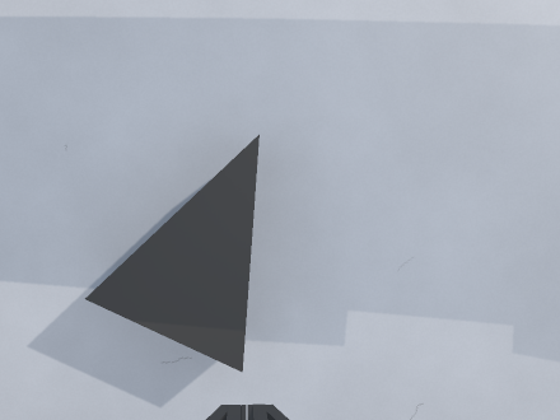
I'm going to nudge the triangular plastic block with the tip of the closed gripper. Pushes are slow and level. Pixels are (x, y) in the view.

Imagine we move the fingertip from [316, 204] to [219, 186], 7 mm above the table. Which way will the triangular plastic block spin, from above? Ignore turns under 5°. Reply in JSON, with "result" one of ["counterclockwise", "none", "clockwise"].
{"result": "counterclockwise"}
